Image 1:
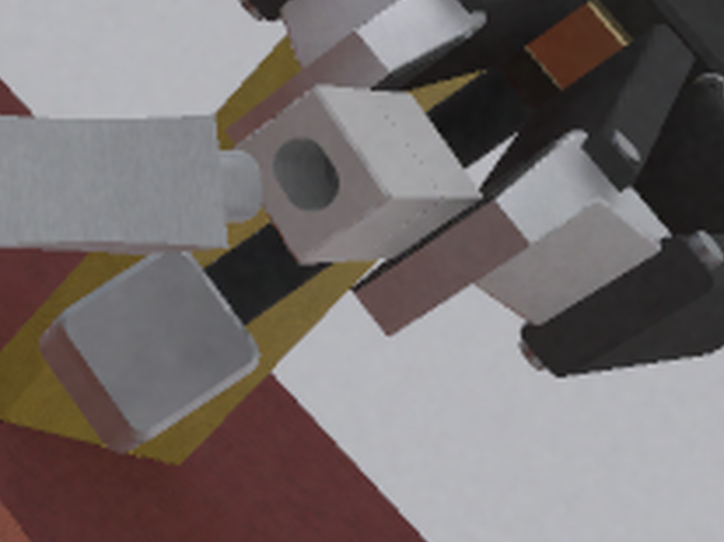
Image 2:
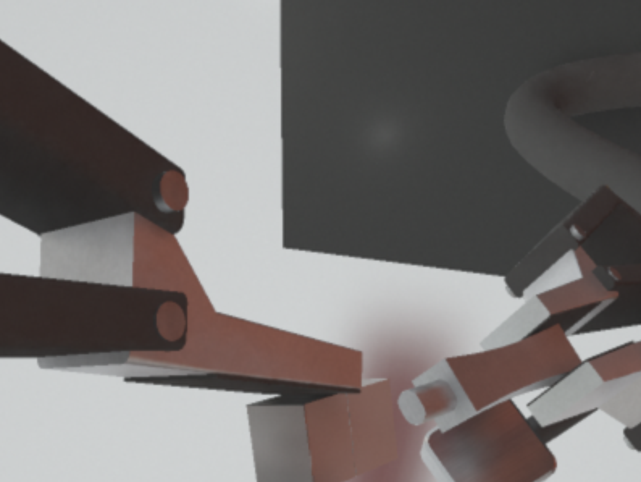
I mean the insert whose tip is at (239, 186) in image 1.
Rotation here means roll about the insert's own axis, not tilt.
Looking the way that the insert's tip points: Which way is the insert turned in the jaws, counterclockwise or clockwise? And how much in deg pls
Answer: 6° counterclockwise

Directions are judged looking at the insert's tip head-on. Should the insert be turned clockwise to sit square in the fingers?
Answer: no
